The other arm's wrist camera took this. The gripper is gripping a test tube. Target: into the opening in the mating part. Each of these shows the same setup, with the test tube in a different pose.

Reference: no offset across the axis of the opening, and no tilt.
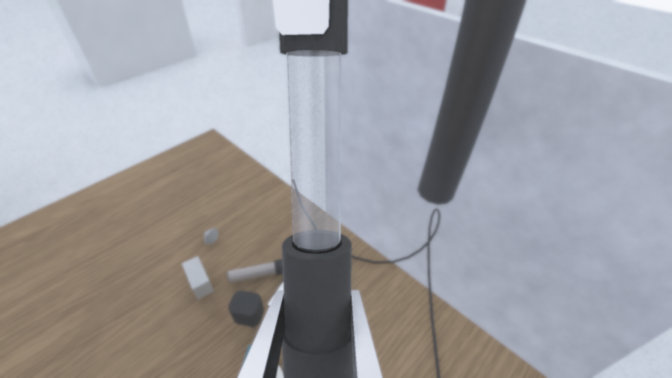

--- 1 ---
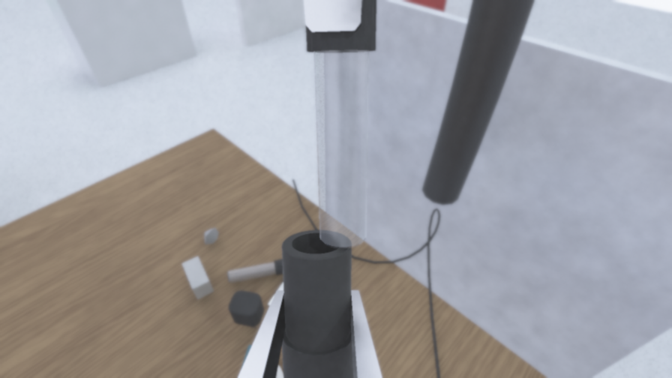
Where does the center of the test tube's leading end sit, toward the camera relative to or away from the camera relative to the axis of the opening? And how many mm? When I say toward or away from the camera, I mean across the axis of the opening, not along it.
1.8 mm away
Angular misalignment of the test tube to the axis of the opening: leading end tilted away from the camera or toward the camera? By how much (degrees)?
4 degrees away
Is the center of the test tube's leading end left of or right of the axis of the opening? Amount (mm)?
8.5 mm right
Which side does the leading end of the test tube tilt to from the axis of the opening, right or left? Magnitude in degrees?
1 degree right
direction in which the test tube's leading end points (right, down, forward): [0.02, 0.94, 0.33]

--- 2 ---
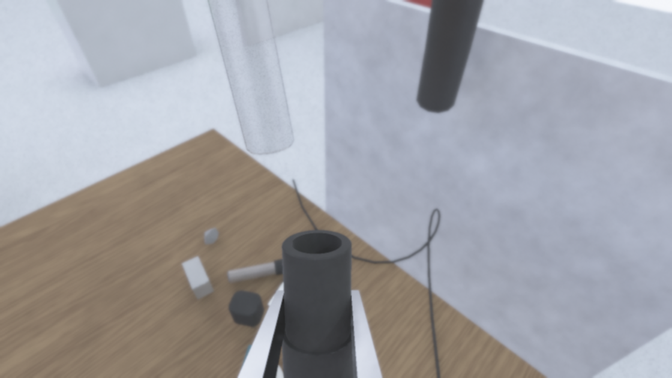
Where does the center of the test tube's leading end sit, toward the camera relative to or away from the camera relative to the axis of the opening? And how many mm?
6.3 mm away
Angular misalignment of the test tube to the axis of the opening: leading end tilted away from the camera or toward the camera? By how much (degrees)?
11 degrees away
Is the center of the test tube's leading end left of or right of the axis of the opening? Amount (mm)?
13.4 mm left
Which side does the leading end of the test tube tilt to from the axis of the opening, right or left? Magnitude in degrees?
9 degrees right
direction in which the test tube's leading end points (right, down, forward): [0.13, 0.88, 0.46]
